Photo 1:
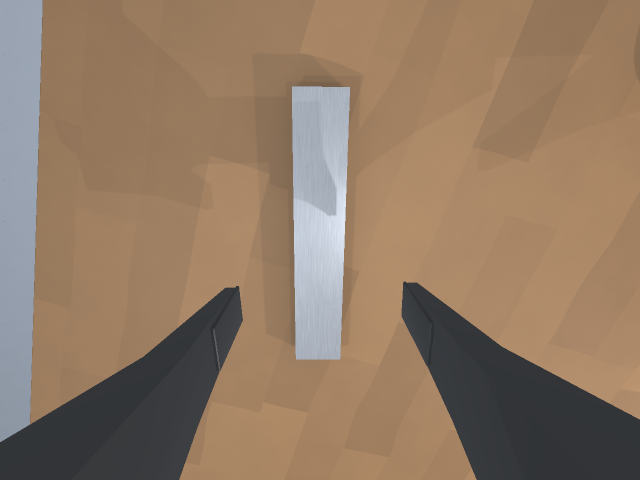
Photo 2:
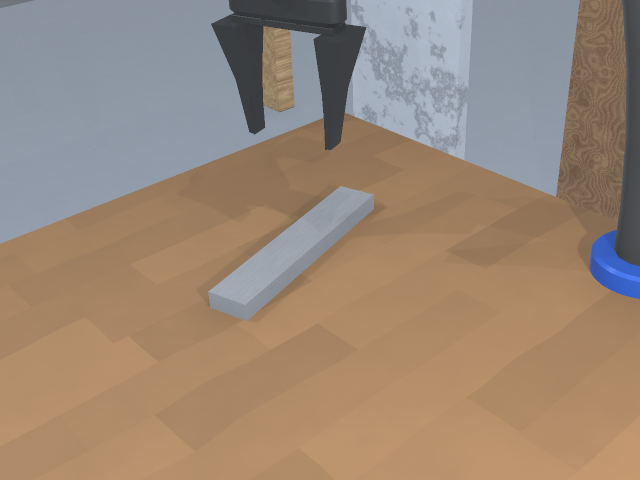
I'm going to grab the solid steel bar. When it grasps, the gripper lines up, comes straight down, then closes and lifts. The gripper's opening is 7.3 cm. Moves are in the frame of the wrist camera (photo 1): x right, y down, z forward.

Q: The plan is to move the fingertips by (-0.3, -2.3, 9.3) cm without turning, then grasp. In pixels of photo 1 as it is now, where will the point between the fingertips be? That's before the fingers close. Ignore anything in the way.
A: (316, 246)

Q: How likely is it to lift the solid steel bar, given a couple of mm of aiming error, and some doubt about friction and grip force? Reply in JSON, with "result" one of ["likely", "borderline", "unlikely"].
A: {"result": "unlikely"}

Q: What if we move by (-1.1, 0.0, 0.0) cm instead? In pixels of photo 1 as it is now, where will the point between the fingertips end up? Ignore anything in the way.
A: (297, 301)

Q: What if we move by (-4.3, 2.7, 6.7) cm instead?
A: (258, 320)

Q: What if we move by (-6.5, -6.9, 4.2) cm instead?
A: (211, 170)

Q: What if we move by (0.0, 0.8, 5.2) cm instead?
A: (321, 296)
